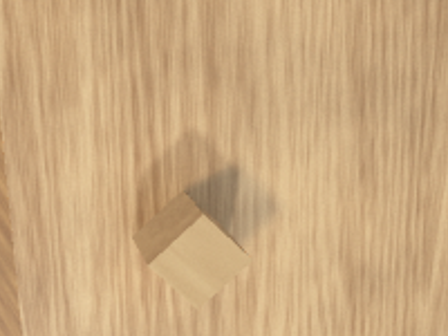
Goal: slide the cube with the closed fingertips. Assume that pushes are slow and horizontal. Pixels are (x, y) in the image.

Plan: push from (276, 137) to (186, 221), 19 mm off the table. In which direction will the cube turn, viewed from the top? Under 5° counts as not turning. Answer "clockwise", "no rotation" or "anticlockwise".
anticlockwise
